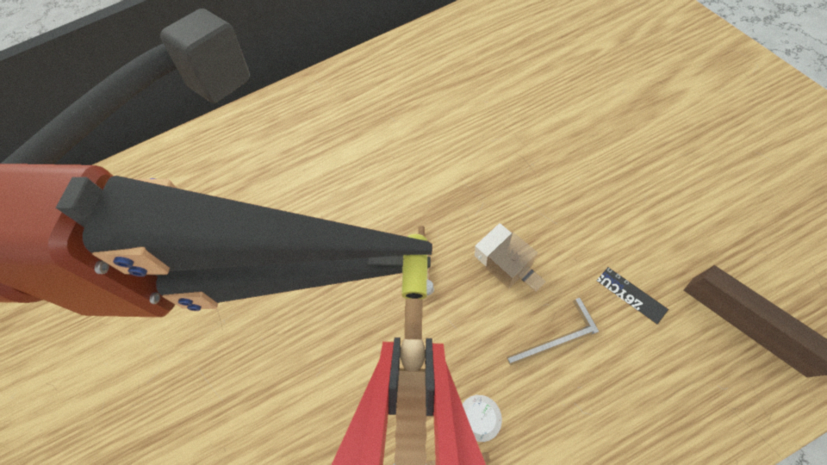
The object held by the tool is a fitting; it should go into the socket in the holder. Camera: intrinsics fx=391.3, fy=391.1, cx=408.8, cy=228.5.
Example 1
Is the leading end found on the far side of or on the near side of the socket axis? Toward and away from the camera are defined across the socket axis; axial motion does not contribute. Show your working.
Leading end at (413, 298), socket at (414, 295)
Gap along the axis ≈ 2.4 mm
Pushed straight in, it lands at (414, 293)
Its miss has a component of 2.9 px to the near side
Scale that way ≈ 0.86 px/mm
Offset = 2.9 / 0.86 = 3.4 mm
So: Near side
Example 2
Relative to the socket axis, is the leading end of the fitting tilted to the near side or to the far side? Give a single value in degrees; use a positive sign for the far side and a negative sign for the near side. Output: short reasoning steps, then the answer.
If it were straight, the fitting would be seen about 71° from end-on
It's seen about 90° from end-on
Its tail end leans 90 - 71 = 19° to the far side, so its leading end points to the near side
So: -19
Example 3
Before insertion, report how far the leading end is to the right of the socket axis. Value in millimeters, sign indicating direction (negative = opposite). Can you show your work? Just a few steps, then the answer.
Leading end at (413, 298), socket at (414, 295)
Gap along the axis ≈ 2.4 mm
Pushed straight in, it lands at (414, 293)
Its miss has a component of 0.1 px left
Scale that way ≈ 2.55 px/mm
Offset = 0.1 / 2.55 = 0.0 mm
So: 0.0
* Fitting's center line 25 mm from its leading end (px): (412, 366)
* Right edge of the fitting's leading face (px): (422, 299)
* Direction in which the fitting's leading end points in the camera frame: [0.03, -0.98, 0.17]
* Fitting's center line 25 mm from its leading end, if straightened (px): (411, 366)
